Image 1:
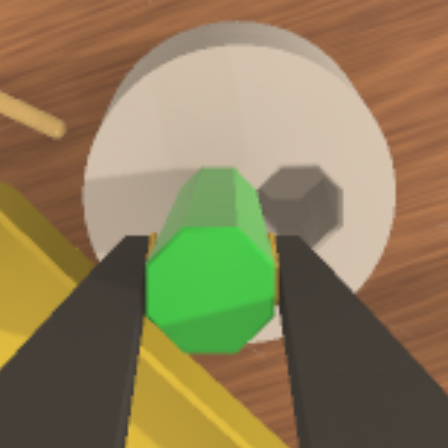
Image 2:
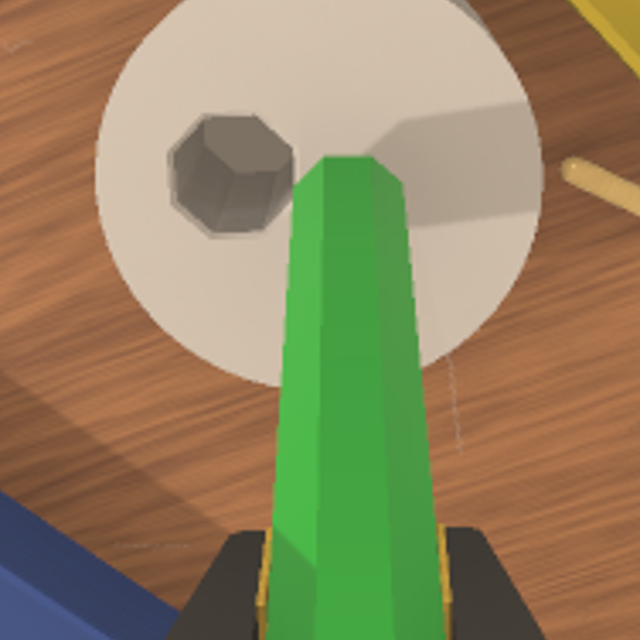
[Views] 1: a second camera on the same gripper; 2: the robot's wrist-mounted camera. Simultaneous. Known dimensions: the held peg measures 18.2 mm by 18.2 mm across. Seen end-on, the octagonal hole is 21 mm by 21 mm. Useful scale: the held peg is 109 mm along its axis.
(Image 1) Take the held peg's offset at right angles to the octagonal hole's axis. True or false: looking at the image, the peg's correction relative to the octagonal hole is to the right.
True

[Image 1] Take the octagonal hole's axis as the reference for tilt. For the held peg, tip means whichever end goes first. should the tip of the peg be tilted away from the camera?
no

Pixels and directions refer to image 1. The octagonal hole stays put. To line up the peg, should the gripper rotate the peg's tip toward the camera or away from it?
Rotate the tip 11° toward the camera.

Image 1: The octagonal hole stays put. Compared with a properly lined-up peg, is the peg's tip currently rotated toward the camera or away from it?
The tip is rotated 11° away from the camera.

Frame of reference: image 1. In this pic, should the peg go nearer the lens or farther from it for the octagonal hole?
Farther

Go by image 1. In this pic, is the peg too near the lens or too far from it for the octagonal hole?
Too near
